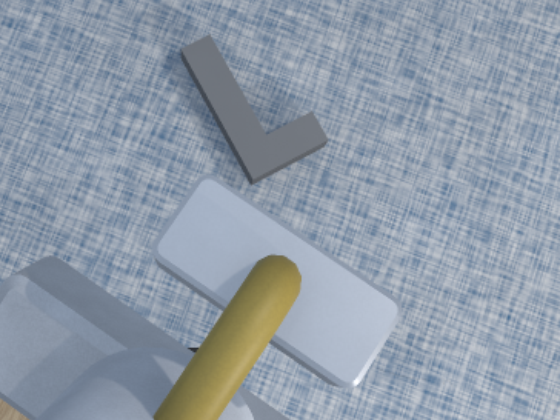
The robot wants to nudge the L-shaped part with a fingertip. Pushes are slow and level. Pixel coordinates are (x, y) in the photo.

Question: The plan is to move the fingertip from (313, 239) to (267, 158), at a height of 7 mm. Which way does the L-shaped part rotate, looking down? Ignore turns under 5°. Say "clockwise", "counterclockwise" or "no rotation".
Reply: no rotation

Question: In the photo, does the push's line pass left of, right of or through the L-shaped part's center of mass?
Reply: Through it

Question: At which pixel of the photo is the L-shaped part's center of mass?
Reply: (247, 117)

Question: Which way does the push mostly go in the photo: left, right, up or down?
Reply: up
